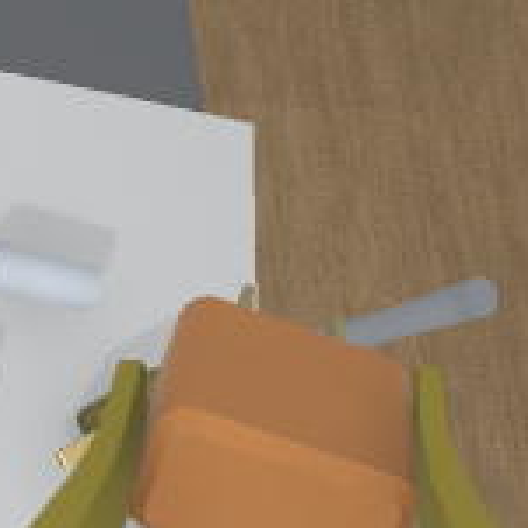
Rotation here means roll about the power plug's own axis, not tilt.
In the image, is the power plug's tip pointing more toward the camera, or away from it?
Away

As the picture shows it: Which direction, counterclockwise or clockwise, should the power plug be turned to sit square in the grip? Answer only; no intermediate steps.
Counterclockwise
